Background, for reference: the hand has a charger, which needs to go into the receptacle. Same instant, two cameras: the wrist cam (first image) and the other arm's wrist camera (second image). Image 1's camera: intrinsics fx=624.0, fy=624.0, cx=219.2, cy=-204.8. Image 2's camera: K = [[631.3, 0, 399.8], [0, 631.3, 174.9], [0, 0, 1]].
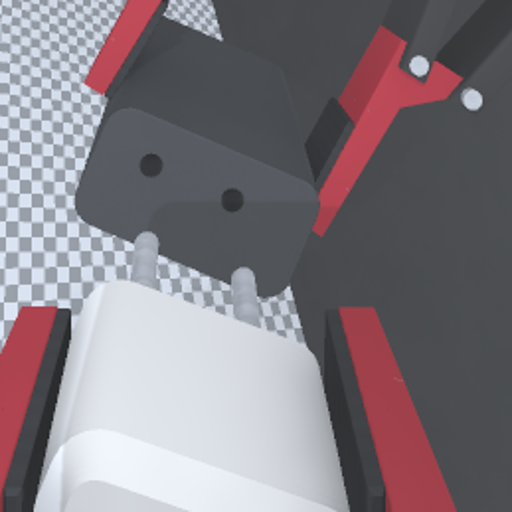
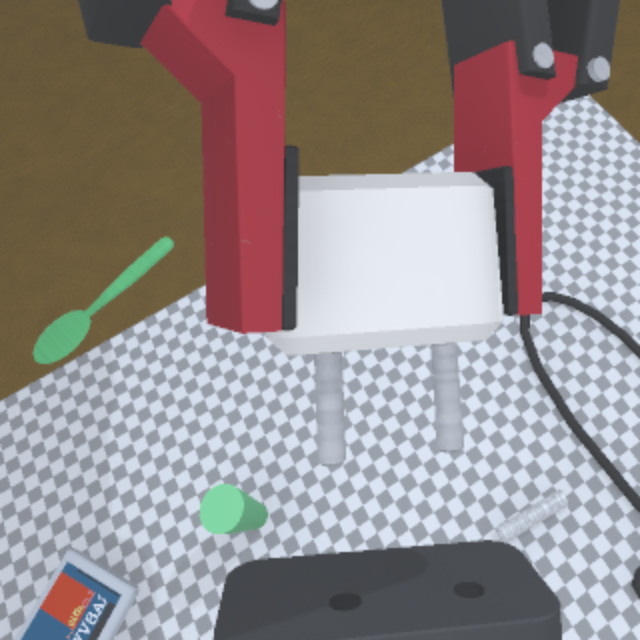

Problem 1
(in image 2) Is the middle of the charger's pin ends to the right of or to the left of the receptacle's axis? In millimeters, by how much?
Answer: left, 2.2 mm
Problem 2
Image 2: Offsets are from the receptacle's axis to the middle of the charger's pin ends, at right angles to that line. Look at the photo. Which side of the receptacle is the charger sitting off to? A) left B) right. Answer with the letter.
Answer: A
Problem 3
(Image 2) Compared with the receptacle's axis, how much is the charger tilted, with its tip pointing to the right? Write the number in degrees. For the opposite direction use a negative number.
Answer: 3
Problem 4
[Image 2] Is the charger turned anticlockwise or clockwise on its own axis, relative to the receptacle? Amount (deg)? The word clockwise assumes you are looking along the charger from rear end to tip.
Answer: anticlockwise, 1°
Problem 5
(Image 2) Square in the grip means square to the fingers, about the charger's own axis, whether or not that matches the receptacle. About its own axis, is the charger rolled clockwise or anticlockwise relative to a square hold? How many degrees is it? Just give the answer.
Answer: clockwise, 21°
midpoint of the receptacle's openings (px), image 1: (191, 182)
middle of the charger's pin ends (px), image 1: (195, 259)
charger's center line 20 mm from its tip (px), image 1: (195, 360)
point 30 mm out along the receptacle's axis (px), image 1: (186, 290)
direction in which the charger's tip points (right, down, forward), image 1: [-0.04, -0.03, 1.00]
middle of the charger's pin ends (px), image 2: (392, 456)
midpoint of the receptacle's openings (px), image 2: (408, 595)
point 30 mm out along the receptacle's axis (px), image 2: (405, 389)
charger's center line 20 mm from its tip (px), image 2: (385, 326)
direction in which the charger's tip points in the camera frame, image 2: [0.06, 0.98, -0.17]
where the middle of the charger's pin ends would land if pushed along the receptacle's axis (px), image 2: (393, 591)
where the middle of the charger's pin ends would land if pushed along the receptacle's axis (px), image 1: (197, 193)
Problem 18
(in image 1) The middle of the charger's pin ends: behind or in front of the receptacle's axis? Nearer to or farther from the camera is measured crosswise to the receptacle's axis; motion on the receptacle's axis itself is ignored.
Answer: behind
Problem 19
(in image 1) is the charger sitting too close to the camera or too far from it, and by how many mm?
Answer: too far from the camera, 2.2 mm
